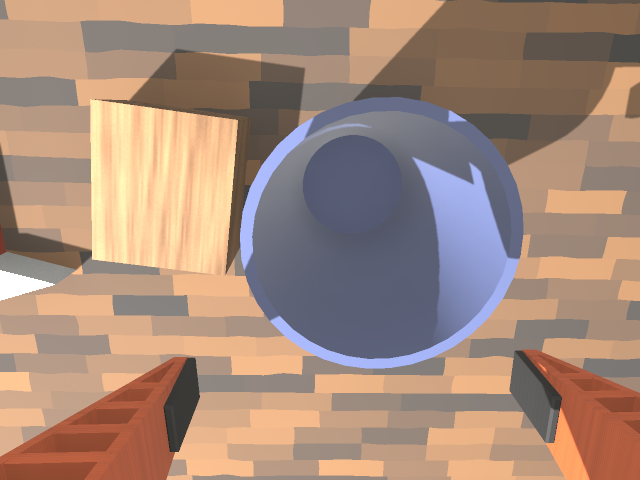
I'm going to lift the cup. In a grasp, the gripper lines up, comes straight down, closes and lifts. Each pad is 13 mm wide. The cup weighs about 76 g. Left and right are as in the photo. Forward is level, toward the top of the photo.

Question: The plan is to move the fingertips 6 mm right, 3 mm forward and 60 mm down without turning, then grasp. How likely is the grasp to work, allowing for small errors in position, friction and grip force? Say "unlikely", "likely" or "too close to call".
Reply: too close to call
